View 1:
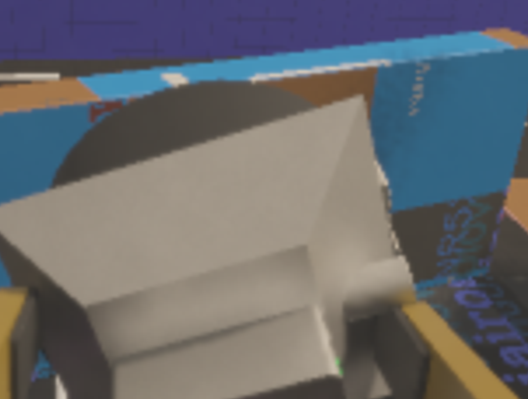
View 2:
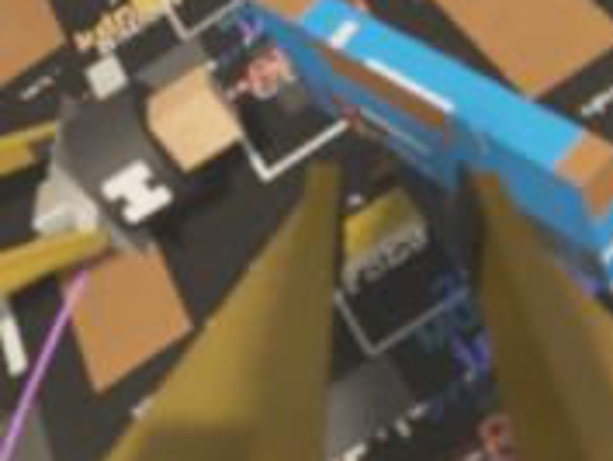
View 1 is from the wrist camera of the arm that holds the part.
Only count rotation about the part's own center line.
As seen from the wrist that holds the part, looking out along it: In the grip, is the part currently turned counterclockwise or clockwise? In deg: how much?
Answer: 19 degrees counterclockwise
